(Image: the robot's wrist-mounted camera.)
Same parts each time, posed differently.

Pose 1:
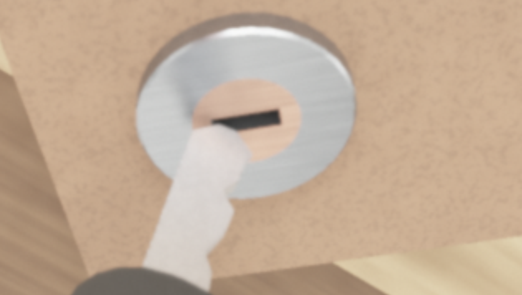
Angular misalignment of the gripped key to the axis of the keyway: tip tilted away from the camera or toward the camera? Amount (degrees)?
Away, 4°
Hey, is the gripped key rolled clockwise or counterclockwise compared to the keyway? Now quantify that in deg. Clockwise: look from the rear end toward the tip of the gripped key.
Clockwise, 27°
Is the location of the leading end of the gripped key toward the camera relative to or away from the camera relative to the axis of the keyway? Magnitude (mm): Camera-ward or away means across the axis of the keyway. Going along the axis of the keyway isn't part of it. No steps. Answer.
Away, 1.4 mm
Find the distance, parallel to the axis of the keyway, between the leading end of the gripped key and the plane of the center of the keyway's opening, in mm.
0.5 mm

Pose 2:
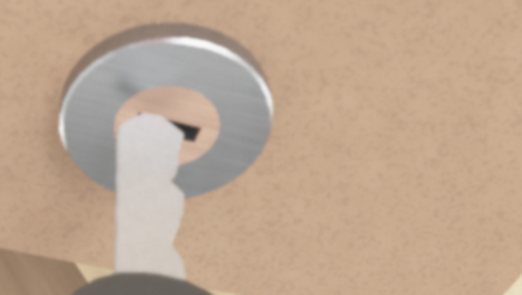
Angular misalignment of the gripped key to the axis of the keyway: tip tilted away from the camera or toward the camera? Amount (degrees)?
Away, 1°
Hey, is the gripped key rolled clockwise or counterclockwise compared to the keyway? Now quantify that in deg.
Counterclockwise, 9°
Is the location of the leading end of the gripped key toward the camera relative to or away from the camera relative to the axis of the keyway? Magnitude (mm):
Toward, 3.5 mm
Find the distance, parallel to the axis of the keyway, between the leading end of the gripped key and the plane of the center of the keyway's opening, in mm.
2.4 mm

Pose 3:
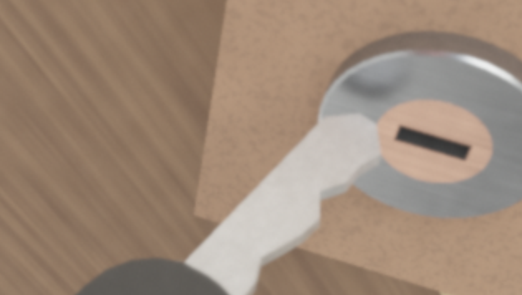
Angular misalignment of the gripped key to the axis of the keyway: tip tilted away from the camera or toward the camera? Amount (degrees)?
Toward, 10°
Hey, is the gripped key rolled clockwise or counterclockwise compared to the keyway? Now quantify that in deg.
Counterclockwise, 5°
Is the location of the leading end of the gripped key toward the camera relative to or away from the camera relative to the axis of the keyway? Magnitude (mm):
Toward, 3.3 mm
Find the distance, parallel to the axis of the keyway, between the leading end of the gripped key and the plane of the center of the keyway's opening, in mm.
2.9 mm

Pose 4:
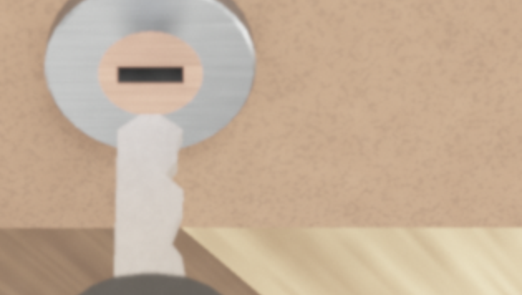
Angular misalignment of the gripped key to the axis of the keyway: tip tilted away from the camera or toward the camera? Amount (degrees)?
0°
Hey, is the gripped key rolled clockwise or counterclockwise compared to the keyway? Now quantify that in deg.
0°
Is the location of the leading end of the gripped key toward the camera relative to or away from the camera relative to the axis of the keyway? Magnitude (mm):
0.0 mm
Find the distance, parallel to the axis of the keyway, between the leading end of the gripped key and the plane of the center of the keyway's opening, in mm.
9.6 mm

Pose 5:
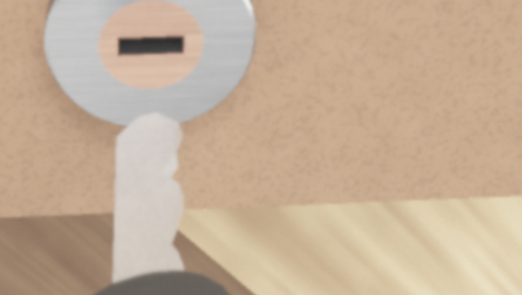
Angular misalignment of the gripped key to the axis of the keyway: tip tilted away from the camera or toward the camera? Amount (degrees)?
Toward, 2°
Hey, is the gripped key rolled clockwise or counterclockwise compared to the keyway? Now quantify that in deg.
Counterclockwise, 17°
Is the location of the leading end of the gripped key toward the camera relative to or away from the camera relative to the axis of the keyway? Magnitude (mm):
Away, 3.5 mm
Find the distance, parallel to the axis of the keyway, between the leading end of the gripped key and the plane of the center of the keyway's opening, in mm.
12.0 mm

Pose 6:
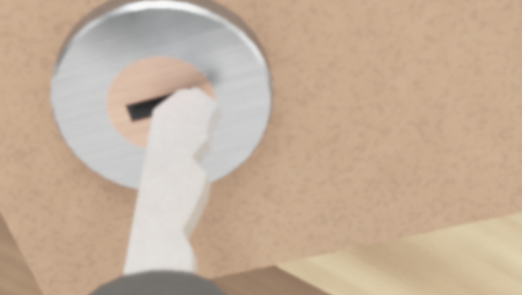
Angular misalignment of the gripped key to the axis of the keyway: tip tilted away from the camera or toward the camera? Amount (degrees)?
Toward, 15°
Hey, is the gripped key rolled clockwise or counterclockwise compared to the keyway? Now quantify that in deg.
Clockwise, 2°
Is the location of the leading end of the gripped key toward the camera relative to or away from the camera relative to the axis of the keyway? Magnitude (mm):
Toward, 2.1 mm
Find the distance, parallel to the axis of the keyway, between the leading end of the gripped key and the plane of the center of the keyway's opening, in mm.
0.6 mm

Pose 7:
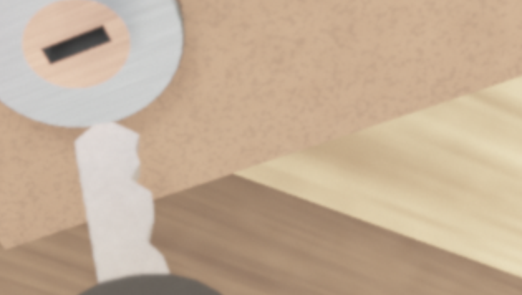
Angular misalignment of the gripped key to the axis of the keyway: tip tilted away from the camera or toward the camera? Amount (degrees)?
Away, 1°
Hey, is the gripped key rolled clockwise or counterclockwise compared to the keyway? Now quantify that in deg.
Clockwise, 23°
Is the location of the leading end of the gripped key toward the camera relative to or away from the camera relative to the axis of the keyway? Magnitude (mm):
Away, 7.2 mm
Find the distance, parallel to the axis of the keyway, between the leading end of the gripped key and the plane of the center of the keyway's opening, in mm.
9.1 mm

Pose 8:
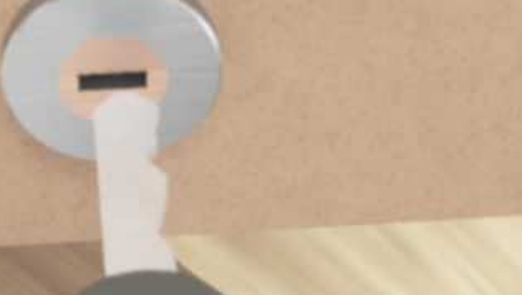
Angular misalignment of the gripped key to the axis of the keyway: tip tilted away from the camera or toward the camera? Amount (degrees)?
Toward, 7°
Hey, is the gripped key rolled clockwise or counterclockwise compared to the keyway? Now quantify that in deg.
0°
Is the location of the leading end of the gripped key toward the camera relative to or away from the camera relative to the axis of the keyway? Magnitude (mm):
Away, 0.4 mm
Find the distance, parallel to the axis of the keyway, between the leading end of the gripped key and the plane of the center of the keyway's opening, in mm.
3.3 mm
